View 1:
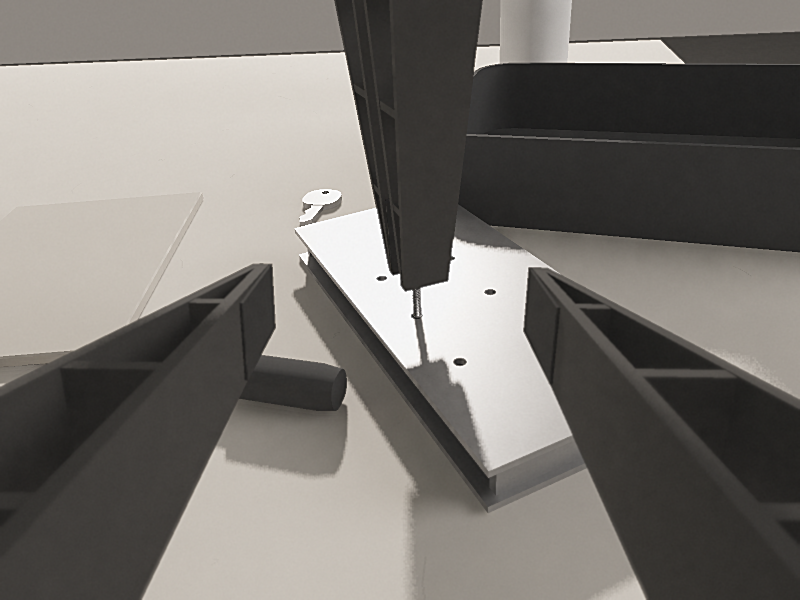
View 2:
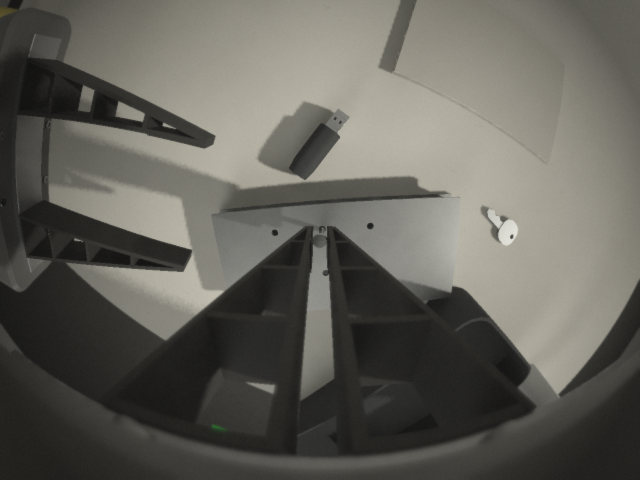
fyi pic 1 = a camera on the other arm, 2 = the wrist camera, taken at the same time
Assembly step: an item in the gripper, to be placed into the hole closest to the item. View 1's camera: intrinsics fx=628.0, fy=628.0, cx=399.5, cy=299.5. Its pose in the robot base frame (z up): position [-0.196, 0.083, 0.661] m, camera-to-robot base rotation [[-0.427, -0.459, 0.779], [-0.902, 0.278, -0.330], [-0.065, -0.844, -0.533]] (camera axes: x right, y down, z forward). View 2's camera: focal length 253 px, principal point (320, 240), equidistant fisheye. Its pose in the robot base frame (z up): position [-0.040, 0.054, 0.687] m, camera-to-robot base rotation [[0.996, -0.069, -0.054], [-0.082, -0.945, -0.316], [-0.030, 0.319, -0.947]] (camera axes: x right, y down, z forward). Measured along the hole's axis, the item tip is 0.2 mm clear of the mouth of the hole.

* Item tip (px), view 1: (417, 314)
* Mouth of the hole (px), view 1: (416, 315)
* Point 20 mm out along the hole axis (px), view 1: (413, 260)
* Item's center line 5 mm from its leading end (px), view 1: (416, 301)
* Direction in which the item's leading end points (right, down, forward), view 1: [0.05, 0.82, 0.57]
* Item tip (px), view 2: (322, 230)
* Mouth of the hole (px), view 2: (322, 229)
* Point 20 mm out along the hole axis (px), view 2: (321, 240)
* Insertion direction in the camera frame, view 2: [0.03, -0.32, 0.95]
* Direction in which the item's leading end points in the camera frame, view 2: [0.07, -0.32, 0.95]
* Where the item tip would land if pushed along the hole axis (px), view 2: (322, 229)
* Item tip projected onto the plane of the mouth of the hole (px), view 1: (417, 315)

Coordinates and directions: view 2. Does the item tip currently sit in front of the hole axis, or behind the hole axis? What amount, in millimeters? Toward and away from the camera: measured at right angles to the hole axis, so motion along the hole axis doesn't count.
0.3 mm behind

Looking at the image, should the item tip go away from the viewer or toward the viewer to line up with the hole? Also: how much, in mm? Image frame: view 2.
0.3 mm toward
